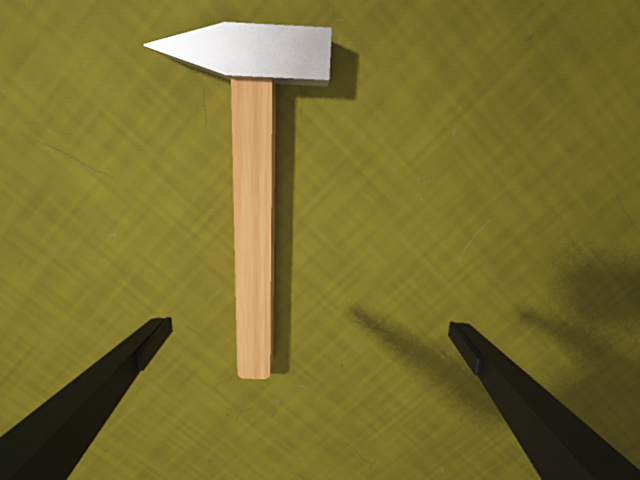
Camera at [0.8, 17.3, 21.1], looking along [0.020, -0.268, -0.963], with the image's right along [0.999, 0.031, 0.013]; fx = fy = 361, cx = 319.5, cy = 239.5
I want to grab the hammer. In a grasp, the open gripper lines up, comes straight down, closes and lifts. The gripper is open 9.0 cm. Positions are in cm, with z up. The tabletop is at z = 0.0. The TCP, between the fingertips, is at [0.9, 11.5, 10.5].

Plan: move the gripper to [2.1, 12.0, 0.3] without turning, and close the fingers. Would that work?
No

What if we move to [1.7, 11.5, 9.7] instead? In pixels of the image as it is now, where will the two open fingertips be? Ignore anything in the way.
[204, 313] and [464, 317]

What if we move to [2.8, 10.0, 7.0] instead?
[250, 316] and [458, 319]

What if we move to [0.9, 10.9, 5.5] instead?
[214, 281] and [409, 284]

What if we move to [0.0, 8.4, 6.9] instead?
[189, 345] and [392, 348]
